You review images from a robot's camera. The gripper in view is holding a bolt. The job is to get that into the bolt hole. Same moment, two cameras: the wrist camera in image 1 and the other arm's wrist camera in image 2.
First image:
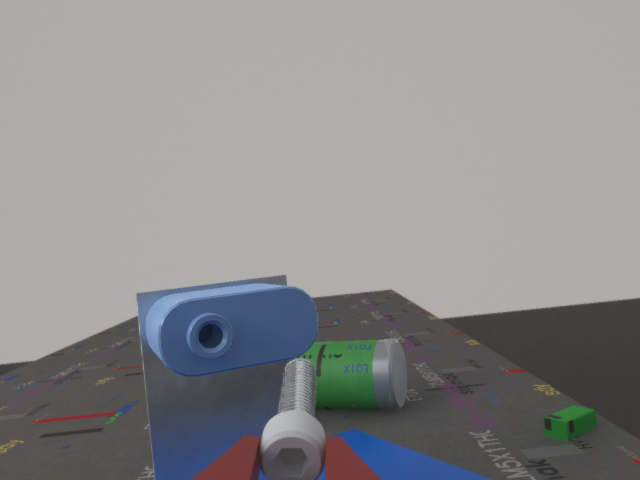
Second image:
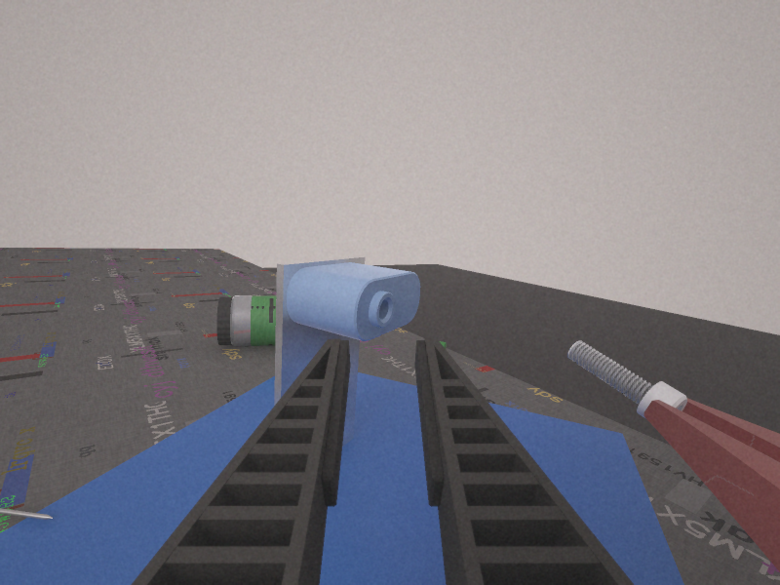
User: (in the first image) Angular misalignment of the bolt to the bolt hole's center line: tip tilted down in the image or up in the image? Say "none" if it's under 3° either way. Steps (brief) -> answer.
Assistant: Tip at (300, 372)
30 mm back along its center line: (293, 447)
If it were straight, that would be at (355, 398)
The difference has a component of 47.4 px down in the image
At about 5.26 px/mm, that's 47.4 / 5.26 = 9.0 mm
Its tail end leans asin(9.0 / 30) = 17° that way, so its tip points up in the image
Answer: up
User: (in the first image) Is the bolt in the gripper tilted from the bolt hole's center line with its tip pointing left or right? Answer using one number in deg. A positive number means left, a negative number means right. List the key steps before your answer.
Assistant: Tip at (300, 372)
30 mm back along its center line: (293, 447)
If it were straight, that would be at (355, 398)
The difference has a component of 55.2 px left
At about 4.8 px/mm, that's 55.2 / 4.8 = 11.5 mm
Its tail end leans asin(11.5 / 30) = 23° that way, so its tip points right
Answer: -23
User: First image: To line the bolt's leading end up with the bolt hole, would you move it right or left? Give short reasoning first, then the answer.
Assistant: Tip at (300, 372), bolt hole at (211, 336)
Gap along the axis ≈ 77.3 mm
Pushed straight in, it lands at (223, 335)
Its miss has a component of 12.0 px right
Scale that way ≈ 2.74 px/mm
Offset = 12.0 / 2.74 = 4.4 mm
Answer: left
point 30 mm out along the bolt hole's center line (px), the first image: (232, 347)
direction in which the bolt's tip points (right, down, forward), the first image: [0.01, -0.26, 0.97]
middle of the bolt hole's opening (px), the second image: (386, 310)
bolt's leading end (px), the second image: (574, 349)
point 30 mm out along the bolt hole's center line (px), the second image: (448, 323)
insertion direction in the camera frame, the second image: [-0.85, -0.17, 0.50]
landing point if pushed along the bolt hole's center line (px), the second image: (390, 309)
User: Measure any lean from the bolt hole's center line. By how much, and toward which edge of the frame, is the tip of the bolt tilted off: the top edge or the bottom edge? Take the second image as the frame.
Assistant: 21° toward the top edge
